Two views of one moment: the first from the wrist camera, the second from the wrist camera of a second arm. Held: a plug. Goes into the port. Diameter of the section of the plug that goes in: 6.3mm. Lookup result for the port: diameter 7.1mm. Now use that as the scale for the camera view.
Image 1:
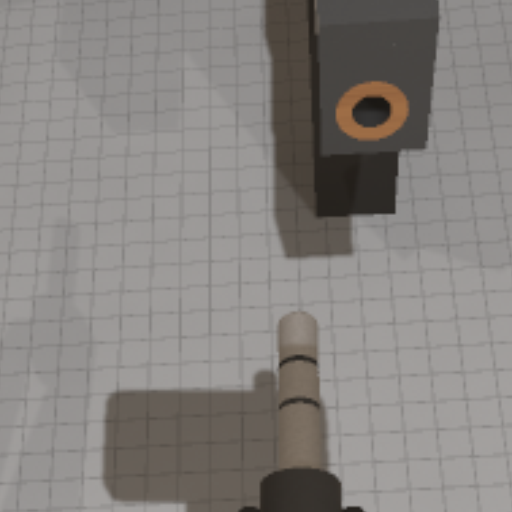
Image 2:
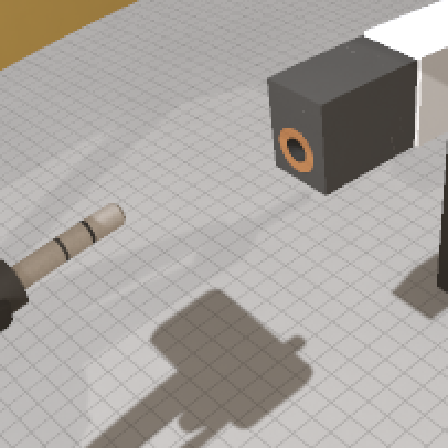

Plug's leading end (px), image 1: [297, 319]
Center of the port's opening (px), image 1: [371, 111]
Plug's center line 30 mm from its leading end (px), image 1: [300, 486]
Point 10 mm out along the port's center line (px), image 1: [374, 155]
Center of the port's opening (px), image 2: [296, 150]
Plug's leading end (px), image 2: [120, 211]
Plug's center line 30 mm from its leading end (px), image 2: [14, 281]
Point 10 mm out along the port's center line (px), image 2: [264, 167]
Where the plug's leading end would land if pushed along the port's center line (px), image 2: [261, 130]
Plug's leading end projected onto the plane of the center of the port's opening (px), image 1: [294, 117]

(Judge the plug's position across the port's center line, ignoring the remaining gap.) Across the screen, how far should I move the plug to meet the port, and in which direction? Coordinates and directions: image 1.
13.7 mm to the right

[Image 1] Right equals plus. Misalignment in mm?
-13.7 mm

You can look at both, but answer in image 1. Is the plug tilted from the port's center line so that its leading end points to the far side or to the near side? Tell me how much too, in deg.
0 deg
